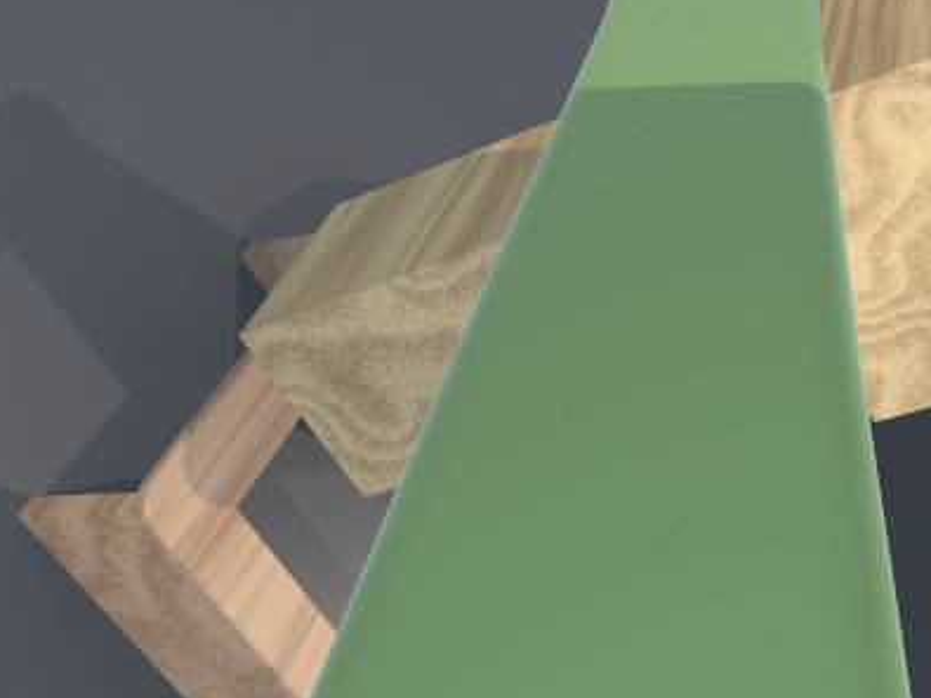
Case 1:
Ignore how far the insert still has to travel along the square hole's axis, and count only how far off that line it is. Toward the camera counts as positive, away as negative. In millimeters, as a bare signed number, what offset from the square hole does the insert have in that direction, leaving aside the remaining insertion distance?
16
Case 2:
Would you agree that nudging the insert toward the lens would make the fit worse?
Yes
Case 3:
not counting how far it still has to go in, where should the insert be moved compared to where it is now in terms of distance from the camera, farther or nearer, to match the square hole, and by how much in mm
farther, 16 mm
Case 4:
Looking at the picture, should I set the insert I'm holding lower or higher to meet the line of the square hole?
lower
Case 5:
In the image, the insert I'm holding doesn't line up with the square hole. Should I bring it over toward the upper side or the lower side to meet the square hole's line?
lower
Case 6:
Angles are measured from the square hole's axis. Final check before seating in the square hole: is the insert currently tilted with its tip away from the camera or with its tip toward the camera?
It is tilted with its tip 3° toward the camera.
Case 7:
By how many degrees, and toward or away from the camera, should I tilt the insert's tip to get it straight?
3 degrees, away from the camera.
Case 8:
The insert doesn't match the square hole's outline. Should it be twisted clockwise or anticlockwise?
anticlockwise
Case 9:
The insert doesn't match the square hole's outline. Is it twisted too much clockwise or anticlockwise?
clockwise
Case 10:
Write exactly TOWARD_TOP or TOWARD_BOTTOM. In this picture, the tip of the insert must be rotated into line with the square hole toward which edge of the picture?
TOWARD_TOP
